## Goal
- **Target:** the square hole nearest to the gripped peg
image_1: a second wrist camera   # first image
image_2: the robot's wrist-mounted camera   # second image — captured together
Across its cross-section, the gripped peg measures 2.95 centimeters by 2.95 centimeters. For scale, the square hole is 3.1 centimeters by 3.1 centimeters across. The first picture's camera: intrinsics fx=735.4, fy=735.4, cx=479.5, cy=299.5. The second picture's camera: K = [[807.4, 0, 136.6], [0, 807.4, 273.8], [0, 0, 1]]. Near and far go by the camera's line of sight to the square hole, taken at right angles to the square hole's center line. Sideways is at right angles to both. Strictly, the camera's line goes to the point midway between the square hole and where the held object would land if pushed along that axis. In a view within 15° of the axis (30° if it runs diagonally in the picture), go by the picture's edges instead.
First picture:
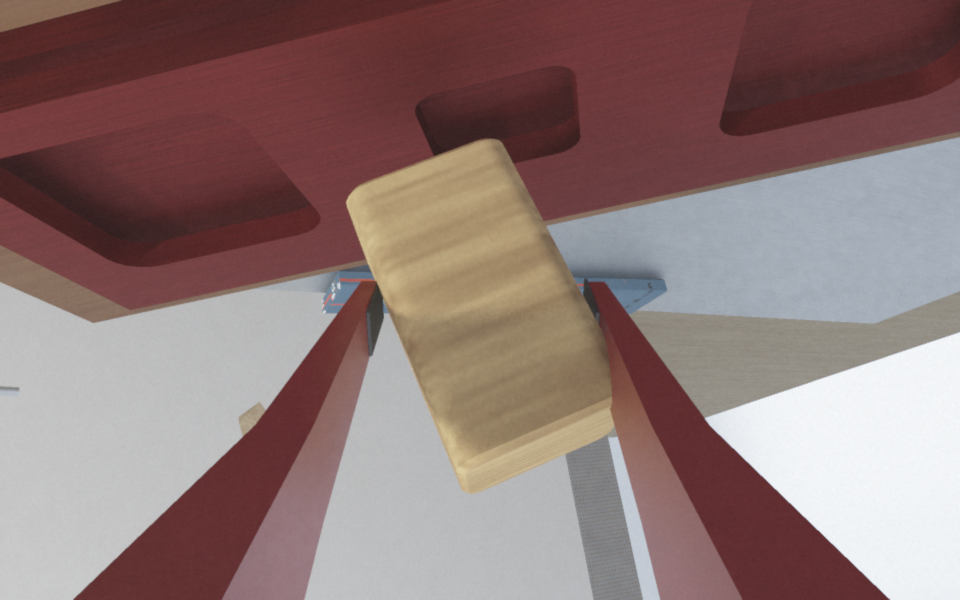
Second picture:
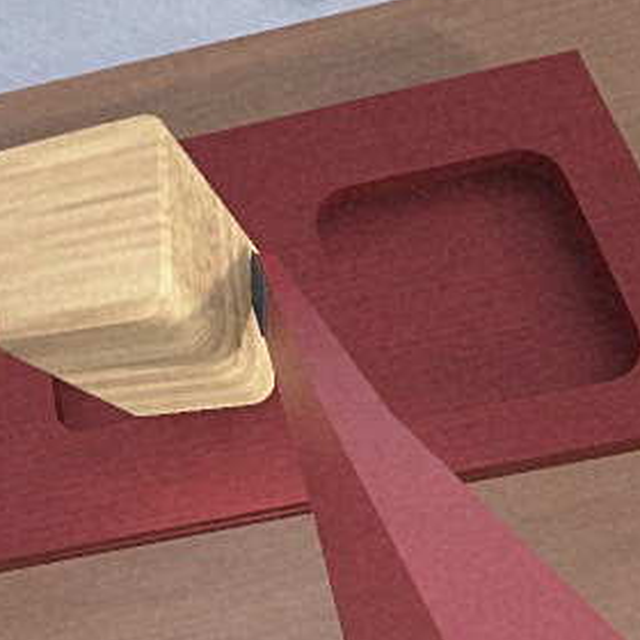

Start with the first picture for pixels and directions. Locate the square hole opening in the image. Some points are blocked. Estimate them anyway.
(502, 126)
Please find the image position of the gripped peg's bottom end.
(428, 201)
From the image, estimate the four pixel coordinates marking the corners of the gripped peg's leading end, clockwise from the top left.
(346, 189), (495, 133), (495, 211), (371, 259)
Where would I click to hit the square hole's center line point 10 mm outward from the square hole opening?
(510, 169)
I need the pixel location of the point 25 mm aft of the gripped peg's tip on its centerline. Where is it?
(481, 314)
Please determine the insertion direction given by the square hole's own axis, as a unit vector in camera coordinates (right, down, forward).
[-0.15, -0.93, 0.34]
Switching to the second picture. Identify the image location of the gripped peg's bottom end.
(194, 333)
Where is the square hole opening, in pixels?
(121, 349)
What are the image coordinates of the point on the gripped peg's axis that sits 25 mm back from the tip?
(141, 288)
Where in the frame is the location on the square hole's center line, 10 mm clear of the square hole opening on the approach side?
(112, 332)
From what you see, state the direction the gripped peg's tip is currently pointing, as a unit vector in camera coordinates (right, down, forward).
[0.40, 0.35, 0.85]
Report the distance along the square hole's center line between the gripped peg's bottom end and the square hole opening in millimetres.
16.6 mm
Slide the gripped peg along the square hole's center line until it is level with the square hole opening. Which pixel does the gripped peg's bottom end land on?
(202, 361)
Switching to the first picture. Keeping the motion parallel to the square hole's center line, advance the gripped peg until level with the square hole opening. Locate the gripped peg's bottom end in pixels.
(417, 127)
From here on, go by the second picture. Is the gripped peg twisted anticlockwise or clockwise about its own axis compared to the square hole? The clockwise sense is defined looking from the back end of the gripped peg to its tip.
clockwise
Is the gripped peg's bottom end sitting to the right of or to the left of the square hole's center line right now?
right
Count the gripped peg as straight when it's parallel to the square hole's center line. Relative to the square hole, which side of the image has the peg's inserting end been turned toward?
Right
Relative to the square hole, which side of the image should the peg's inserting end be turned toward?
Left
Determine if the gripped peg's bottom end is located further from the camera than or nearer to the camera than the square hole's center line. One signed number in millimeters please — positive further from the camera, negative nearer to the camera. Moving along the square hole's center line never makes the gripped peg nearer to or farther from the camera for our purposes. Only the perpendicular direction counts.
-9.3
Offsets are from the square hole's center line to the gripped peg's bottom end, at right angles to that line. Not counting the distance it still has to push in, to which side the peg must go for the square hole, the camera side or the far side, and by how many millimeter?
To the far side, 9.3 mm.
